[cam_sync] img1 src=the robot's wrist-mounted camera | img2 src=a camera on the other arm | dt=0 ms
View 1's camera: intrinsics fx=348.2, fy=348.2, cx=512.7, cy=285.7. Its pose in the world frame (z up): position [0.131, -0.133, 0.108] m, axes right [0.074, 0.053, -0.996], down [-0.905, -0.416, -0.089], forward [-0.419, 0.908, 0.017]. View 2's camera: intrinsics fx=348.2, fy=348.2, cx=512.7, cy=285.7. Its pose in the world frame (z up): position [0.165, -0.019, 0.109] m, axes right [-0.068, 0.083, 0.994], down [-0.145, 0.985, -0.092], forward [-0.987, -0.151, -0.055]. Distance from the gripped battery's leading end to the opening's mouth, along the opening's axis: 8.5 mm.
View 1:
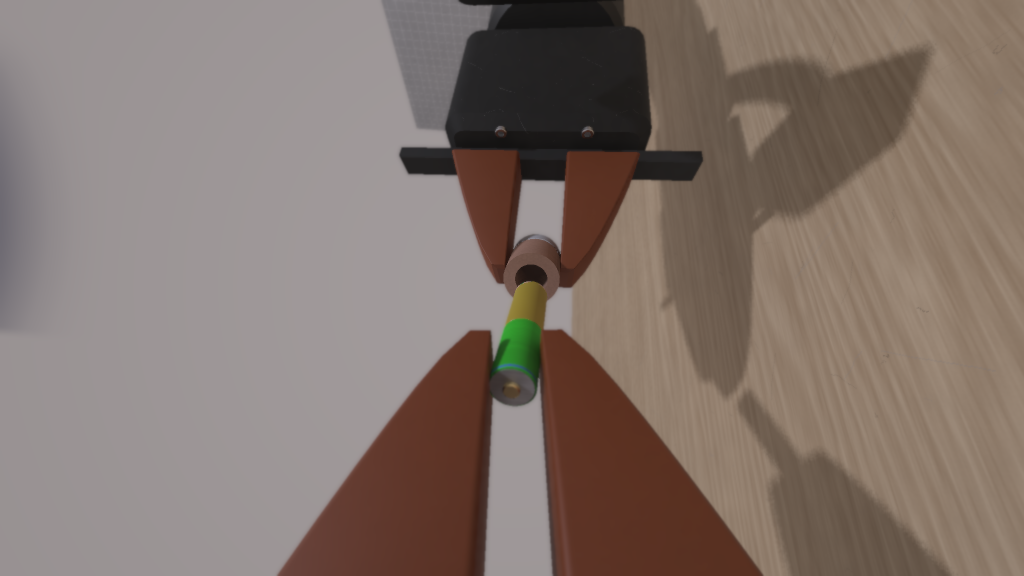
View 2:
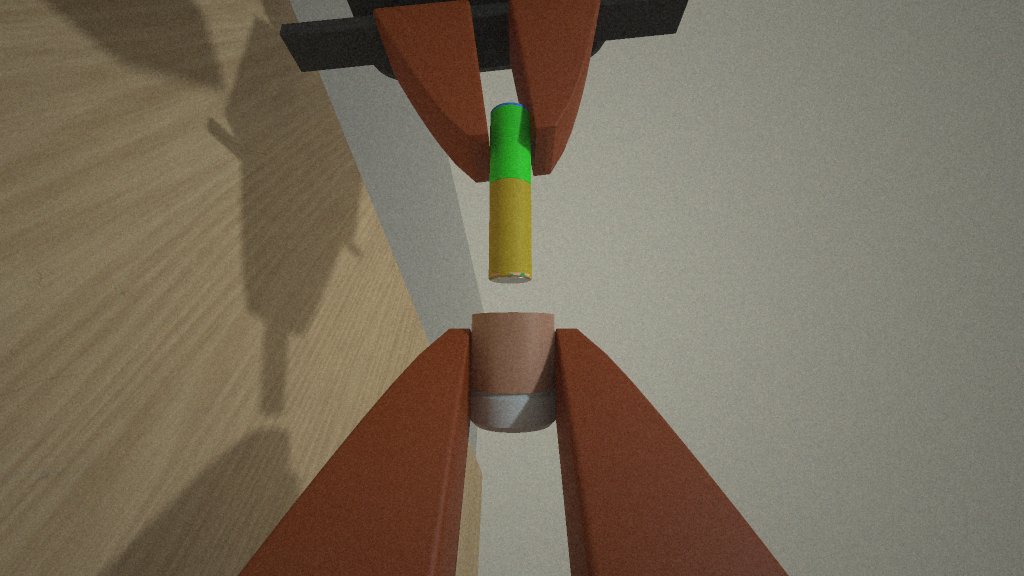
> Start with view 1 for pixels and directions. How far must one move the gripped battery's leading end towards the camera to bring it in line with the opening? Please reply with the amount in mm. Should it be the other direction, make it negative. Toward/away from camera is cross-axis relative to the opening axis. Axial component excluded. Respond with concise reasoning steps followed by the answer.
View 1: leading end at [530, 295], opening at [531, 279]
View 2: leading end at [510, 280], opening at [513, 315]
Let g be the gap along the axis, d the offset away from view 1's camera, and s the offset to the right in view 1
s ≈ 1.0 mm
In view 1 it looks 5.1 mm out along the axis: 0.4 g + 0.92 d - 0.01 s = 5.1
In view 2 it looks 8.3 mm out along the axis: 1.0 g - 0.06 d - 0.01 s = 8.3
Solving: g = 8.4 mm, d = 1.9 mm
Final answer: +1.9
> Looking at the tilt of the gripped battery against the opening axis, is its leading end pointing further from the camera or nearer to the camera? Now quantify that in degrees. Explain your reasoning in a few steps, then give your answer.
Leading end at [530, 295]
30 mm back along its center line: [519, 349]
If it were straight, that would be at [519, 349]
The difference has a component of 0.0 px further from the camera
At about 3.43 px/mm, that's 0.0 / 3.43 = 0.0 mm
Its tail end leans asin(0.0 / 30) = 0° that way
Final answer: 0 degrees
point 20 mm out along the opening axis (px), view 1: [525, 306]
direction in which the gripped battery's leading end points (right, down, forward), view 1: [0.13, -0.41, 0.90]
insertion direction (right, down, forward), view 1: [0.13, -0.41, 0.90]
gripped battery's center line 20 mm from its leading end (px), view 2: [510, 202]
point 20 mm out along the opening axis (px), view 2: [513, 232]
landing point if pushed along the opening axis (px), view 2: [510, 315]
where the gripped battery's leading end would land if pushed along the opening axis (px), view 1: [533, 285]
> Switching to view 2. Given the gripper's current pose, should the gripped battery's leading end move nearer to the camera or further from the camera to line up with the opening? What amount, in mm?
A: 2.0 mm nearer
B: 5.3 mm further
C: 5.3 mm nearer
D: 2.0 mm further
A
